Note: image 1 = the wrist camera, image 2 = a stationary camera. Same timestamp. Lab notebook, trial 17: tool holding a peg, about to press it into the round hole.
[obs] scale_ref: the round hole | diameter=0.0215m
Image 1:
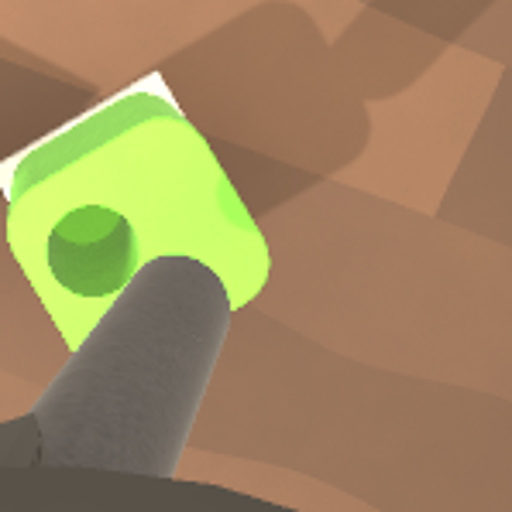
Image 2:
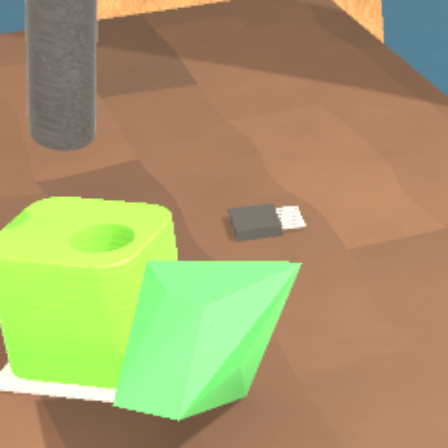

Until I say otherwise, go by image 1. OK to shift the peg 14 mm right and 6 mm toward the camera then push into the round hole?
Not yet. That move goes the wrong way. Swing the peg's back end 17 degrees right and 7 degrees away from the camera, pivoting on its tip. Move the peg 14 mm left and 6 mm toward the camera. Then push it straight in.
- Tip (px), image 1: [177, 306]
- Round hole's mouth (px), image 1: [92, 251]
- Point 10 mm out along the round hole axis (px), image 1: [95, 264]
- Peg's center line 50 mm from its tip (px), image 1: [121, 408]
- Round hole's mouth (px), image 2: [101, 238]
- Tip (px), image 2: [62, 130]
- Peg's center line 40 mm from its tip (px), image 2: [61, 24]
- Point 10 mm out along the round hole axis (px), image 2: [96, 210]
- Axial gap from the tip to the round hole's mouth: 33 mm
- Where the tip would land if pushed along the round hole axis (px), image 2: [79, 223]
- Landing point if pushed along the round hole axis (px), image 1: [157, 257]
